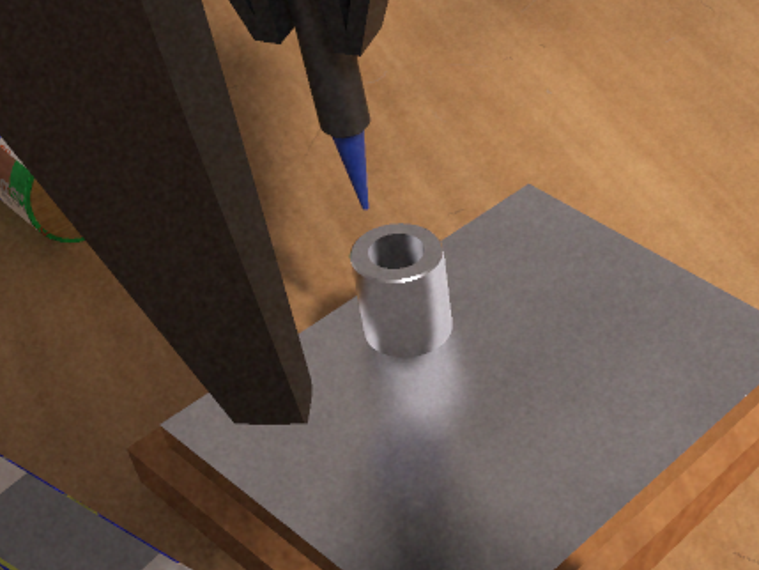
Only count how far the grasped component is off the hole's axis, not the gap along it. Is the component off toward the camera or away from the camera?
away from the camera
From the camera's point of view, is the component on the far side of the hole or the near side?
The far side
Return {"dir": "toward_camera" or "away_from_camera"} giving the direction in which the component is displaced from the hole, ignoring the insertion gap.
{"dir": "away_from_camera"}
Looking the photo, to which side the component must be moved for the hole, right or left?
Right
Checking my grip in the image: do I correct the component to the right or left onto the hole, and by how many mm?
Right, 4.5 mm
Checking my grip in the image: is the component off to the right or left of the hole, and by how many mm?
Left, 4.5 mm
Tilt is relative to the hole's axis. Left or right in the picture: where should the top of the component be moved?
Right
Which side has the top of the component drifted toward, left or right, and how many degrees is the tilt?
Left, 3°
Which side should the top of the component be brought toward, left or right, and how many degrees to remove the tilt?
Right, 3°
